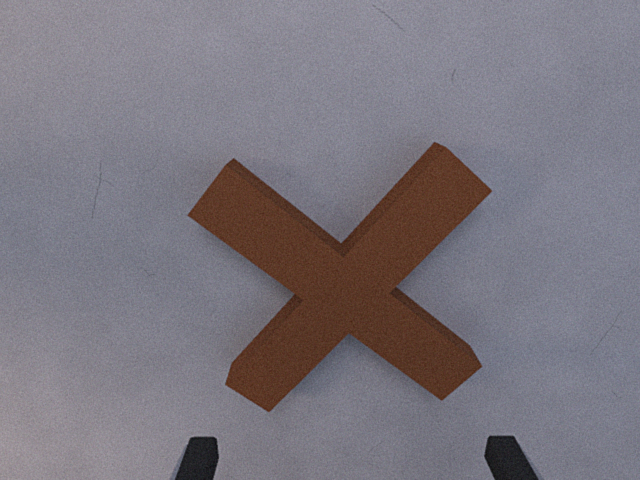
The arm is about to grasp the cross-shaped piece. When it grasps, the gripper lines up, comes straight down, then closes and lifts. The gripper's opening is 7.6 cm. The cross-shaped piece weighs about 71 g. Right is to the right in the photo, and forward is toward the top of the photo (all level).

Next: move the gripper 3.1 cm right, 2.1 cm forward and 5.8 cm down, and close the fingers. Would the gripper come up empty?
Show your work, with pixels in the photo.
Open fingertips: (324, 288) and (513, 287)
Their height above the table: 0.7 cm
Way in: a finger hits the cross-shaped piece at (306, 304).
Answer: Yes.

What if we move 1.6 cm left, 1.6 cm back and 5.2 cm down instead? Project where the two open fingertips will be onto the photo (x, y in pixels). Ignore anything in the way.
(211, 371) and (393, 371)

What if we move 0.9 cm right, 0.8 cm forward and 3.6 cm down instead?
(263, 346) and (473, 345)
